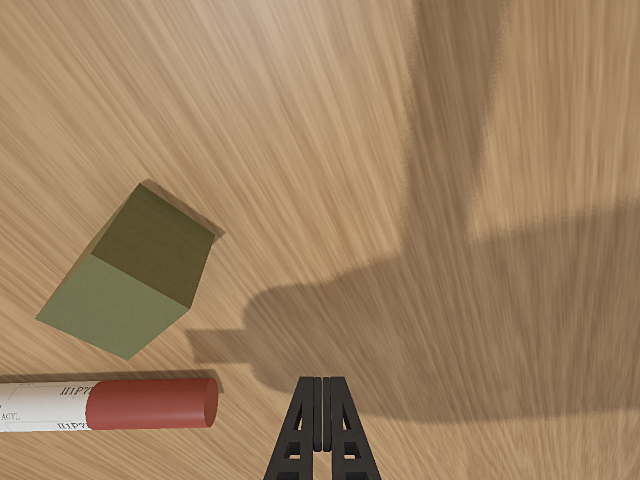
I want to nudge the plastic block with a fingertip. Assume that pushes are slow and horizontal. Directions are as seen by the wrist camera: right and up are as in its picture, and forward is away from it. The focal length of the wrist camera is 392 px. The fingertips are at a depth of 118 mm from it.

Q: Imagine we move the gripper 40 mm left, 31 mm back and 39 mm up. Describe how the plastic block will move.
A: It slides, and turns counterclockwise by about 30° (seen from above).
